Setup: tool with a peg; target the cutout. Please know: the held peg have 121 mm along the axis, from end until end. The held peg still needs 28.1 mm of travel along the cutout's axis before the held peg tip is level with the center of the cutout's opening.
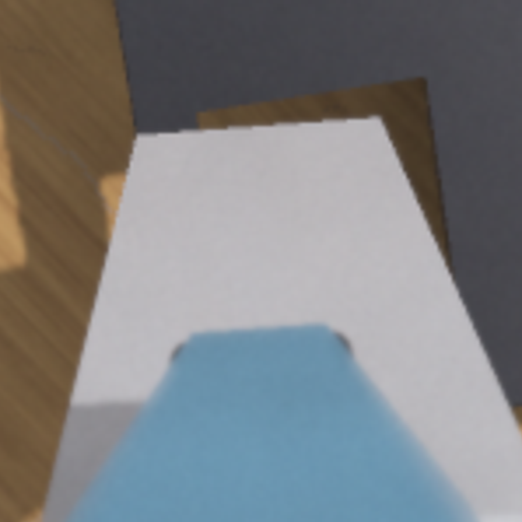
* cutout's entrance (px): (327, 209)
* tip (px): (266, 244)
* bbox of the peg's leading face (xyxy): [136, 117, 391, 366]
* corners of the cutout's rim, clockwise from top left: (195, 112), (426, 76), (458, 305), (231, 339)
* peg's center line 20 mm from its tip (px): (270, 289)
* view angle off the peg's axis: 14 deg
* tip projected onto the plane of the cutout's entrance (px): (264, 224)
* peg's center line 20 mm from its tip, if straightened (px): (268, 261)
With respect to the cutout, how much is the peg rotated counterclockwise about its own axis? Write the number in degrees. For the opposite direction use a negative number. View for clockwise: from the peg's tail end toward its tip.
-5
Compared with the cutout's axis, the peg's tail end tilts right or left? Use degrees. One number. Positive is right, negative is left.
+1
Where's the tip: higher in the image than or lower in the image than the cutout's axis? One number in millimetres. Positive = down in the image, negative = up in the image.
+2.1
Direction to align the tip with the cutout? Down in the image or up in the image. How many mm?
2.1 mm up
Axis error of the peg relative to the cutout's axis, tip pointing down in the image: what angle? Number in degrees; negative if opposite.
-9
